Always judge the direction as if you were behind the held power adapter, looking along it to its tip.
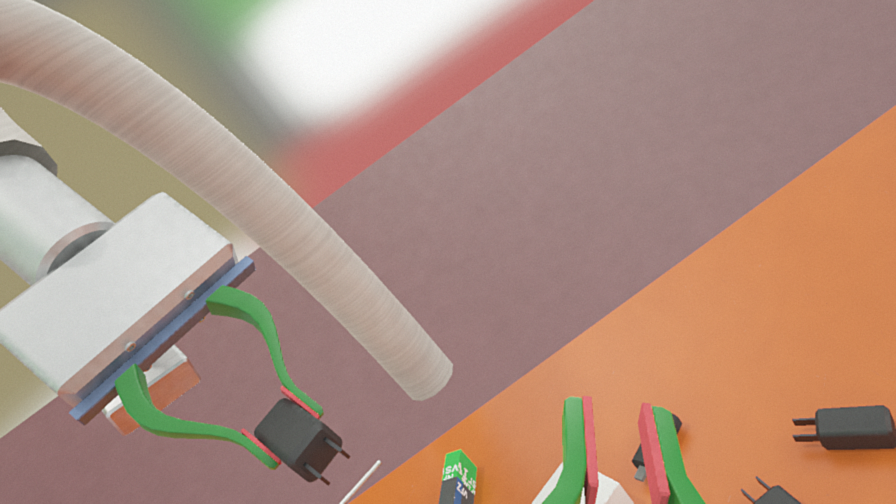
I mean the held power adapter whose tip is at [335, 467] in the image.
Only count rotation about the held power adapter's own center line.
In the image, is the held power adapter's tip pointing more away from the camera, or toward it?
toward

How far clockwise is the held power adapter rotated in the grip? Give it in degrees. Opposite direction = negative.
+6

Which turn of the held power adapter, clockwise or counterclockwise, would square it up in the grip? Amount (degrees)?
counterclockwise, 6°
